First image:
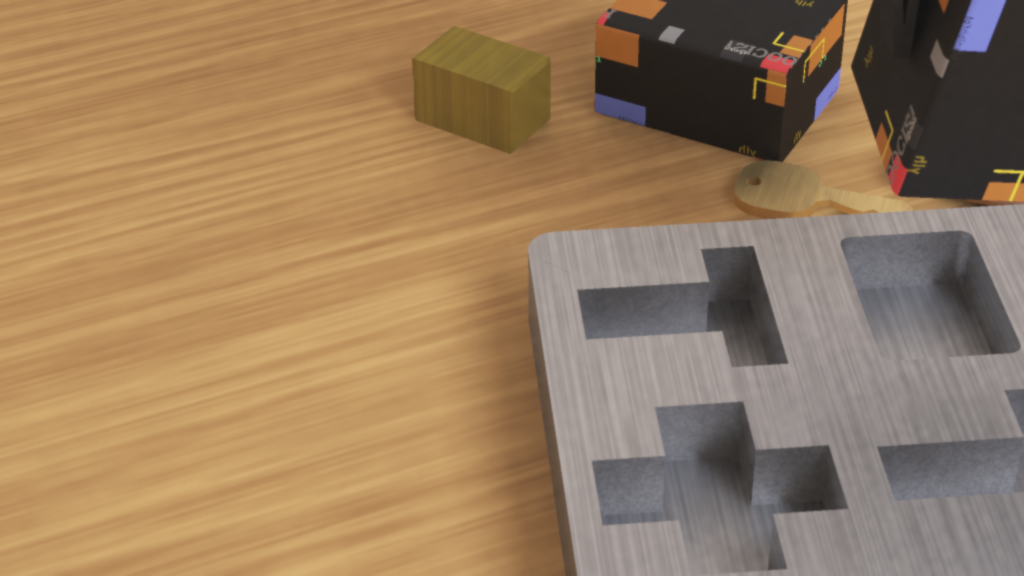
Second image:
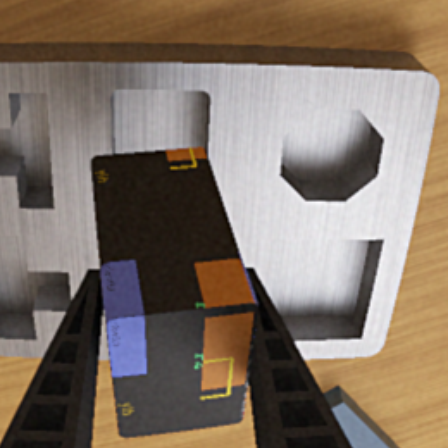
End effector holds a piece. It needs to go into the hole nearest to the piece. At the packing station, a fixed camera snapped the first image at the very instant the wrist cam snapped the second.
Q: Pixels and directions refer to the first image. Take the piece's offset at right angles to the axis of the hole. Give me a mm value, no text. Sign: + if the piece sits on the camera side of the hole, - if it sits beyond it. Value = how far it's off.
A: -1.6

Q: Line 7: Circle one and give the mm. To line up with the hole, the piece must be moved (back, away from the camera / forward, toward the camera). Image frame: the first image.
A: Forward, toward the camera, 1.6 mm

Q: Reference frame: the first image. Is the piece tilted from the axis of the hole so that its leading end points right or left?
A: left

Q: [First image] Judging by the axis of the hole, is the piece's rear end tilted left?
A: no

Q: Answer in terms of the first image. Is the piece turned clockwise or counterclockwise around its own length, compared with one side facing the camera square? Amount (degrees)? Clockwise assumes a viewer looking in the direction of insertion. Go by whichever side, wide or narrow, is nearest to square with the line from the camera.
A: counterclockwise, 27°

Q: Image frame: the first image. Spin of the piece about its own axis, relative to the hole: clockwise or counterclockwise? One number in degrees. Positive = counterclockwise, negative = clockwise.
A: 1

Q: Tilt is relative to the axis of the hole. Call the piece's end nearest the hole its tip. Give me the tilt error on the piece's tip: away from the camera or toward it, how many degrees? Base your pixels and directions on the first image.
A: Away from the camera, 5°

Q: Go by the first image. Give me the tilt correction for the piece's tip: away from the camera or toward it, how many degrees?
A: Toward the camera, 5°
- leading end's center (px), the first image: (936, 130)
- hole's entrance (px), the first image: (927, 293)
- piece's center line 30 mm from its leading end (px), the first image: (978, 23)
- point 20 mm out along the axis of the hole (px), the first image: (937, 223)
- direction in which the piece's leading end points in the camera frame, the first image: [-0.14, 0.70, 0.70]
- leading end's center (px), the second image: (150, 217)
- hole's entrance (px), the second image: (160, 154)
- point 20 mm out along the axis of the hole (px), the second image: (159, 183)
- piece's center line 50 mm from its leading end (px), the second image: (178, 357)
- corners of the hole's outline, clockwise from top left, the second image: (110, 89), (211, 90), (205, 214), (113, 213)
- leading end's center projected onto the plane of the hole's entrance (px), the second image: (152, 147)
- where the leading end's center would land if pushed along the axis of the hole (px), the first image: (914, 286)

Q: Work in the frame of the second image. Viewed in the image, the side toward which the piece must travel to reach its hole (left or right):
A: Right

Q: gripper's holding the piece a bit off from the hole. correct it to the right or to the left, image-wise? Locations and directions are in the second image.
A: to the right
